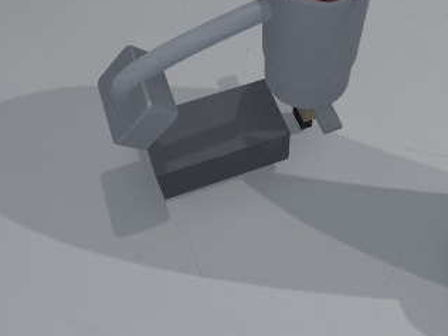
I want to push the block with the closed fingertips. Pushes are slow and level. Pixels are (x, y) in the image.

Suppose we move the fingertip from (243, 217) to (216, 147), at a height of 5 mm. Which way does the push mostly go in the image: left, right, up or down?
up

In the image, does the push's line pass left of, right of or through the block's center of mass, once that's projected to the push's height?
Through it

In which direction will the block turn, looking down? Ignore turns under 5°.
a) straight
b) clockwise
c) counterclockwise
a
